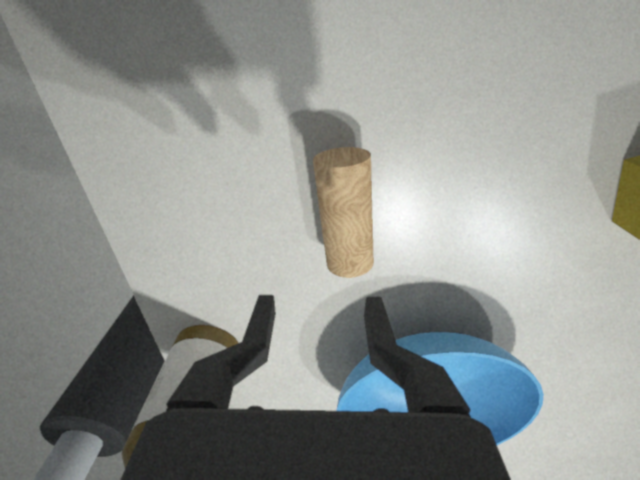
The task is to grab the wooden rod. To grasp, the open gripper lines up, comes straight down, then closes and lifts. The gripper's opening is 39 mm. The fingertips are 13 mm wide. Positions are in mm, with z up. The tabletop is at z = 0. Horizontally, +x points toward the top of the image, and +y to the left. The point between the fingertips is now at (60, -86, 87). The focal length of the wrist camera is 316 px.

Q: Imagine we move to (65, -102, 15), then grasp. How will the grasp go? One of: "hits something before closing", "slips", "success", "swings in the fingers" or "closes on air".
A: success

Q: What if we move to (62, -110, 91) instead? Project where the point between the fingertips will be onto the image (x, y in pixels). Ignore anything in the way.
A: (377, 309)

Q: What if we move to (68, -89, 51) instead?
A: (327, 244)

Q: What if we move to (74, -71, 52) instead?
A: (291, 235)

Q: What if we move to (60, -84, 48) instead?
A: (317, 253)

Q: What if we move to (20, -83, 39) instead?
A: (315, 296)

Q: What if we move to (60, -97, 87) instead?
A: (344, 306)

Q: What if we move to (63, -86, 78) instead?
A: (320, 287)

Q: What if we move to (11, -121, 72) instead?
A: (382, 350)
